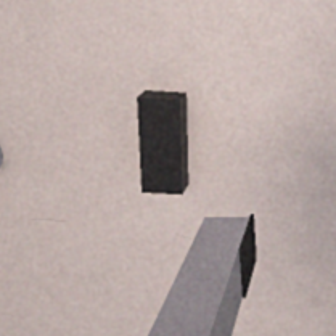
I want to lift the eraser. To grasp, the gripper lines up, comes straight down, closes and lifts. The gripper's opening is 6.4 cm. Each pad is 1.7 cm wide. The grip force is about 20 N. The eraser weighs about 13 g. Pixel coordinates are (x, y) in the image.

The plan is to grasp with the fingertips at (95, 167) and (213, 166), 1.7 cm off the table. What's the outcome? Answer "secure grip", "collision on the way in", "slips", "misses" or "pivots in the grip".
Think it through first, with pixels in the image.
Way in: clear.
Between the pads: nothing. They close 0.5 cm short of it.
Answer: misses
